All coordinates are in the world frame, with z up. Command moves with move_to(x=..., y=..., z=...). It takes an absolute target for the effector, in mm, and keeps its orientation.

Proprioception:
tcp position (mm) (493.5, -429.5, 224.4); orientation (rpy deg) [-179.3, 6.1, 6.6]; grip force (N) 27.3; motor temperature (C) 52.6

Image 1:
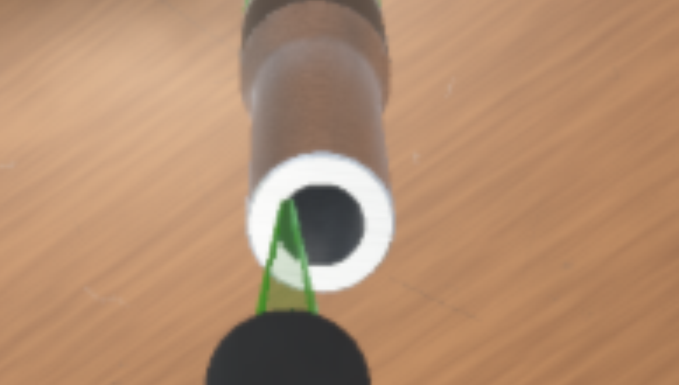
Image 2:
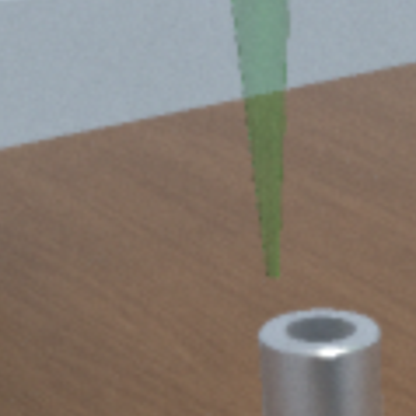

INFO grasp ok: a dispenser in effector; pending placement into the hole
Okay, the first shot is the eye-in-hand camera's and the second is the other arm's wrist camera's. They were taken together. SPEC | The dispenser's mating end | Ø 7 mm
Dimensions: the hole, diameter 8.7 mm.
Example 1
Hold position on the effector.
move_to(x=493.5, y=-429.5, z=224.4)
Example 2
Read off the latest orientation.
[-179.3, 6.1, 6.6]
